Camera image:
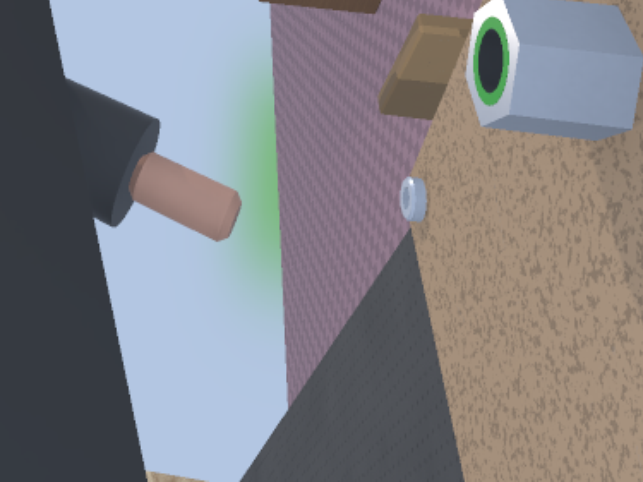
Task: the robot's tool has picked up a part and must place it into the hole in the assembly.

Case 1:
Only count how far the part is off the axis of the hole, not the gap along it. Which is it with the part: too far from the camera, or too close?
Too far from the camera, 6.0 mm.
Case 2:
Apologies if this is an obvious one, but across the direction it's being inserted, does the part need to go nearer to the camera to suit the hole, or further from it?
nearer
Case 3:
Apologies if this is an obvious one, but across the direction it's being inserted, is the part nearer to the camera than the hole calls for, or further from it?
further
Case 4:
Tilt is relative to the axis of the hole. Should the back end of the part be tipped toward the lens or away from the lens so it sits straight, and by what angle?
Toward the lens, 14.1°
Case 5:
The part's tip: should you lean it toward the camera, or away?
away
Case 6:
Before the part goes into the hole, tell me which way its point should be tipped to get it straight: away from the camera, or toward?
Away
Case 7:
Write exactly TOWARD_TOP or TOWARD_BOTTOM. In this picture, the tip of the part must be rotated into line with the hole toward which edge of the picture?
TOWARD_TOP
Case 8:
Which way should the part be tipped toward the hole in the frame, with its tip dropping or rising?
rising
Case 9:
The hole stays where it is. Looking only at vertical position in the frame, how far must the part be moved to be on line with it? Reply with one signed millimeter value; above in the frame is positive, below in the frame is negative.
+18.5 mm
